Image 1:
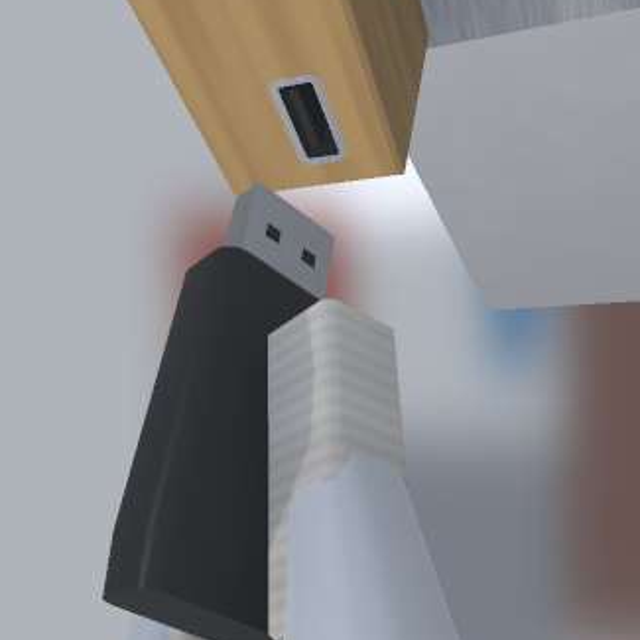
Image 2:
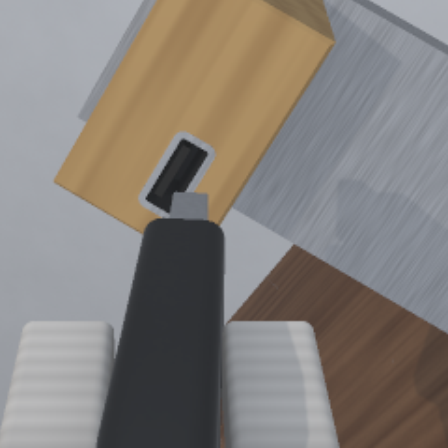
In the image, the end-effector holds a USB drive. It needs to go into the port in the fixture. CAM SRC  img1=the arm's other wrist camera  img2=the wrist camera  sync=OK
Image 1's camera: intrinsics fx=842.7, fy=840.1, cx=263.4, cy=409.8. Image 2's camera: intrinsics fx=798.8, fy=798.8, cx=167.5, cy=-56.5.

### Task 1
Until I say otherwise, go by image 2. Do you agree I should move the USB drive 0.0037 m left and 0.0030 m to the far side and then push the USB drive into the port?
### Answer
Not yet. Turn the USB drive 29 degrees clockwise, as seen from its back end. Then make that move, and slide it straight in.
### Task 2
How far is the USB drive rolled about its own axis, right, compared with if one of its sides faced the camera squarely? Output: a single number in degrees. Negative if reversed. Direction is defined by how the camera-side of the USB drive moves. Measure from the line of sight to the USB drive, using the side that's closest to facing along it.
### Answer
-6
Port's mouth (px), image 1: [309, 122]
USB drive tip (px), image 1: [286, 217]
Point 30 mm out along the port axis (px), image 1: [263, 298]
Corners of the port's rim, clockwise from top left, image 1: [276, 87], [311, 81], [340, 154], [307, 158]
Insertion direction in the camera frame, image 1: [0.21, -0.86, 0.47]
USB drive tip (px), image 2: [190, 234]
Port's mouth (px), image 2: [176, 176]
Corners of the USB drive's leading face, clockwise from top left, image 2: [173, 190], [208, 192], [207, 276], [173, 275]
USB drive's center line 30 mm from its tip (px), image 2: [170, 404]
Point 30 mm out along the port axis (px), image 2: [149, 286]
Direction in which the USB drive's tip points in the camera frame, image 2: [0.09, -0.18, 0.98]
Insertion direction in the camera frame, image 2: [0.12, -0.16, 0.98]
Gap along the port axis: 0.0212 m
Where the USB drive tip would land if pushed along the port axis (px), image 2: [203, 164]
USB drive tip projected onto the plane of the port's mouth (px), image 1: [318, 94]
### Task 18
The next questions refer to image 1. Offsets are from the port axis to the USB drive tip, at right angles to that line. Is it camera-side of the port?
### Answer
Yes.
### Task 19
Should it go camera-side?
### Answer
No.
